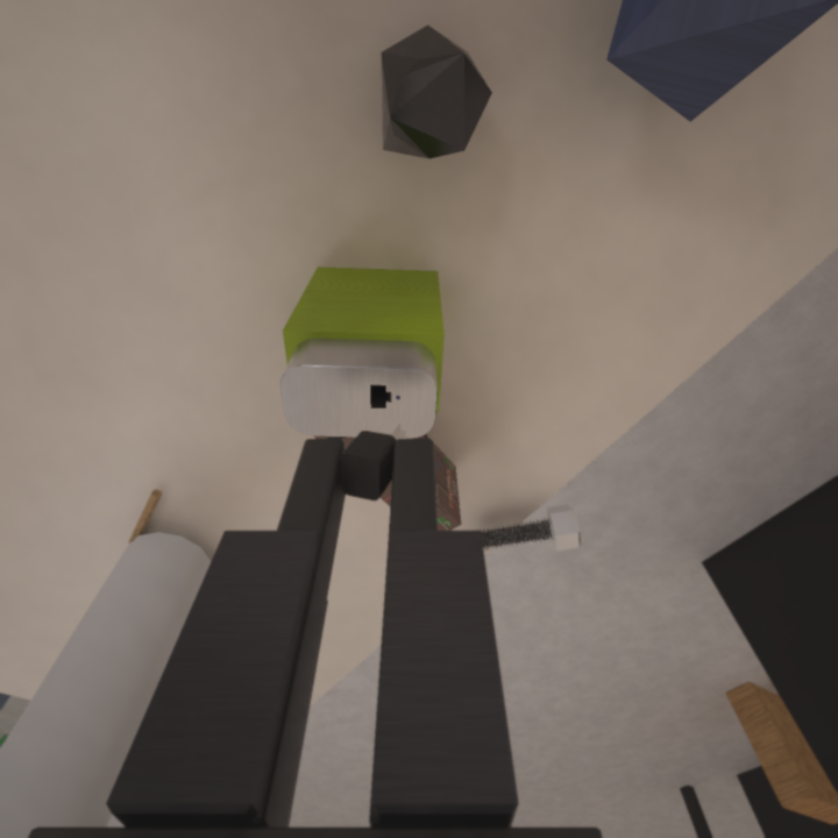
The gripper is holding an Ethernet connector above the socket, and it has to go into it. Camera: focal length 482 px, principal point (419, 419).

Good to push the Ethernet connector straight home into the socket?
No. Swing the Ethernet connector's back end 18.1° right and 5.8° away from the camera, pivoting on its leading end. Move the Ethernet connector 7.4 mm left and 1.9 mm towards the camera. Then slide it straight in.
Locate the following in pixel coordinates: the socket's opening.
(378, 396)
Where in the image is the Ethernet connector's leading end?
(392, 433)
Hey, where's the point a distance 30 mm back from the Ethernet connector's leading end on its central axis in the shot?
(362, 474)
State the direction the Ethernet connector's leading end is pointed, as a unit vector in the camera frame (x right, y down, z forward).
[0.30, -0.43, 0.85]
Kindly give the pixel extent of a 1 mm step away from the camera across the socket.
2.0
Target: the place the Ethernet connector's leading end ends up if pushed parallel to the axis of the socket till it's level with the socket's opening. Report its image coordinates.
(395, 402)
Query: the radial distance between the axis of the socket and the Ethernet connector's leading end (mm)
7.6 mm
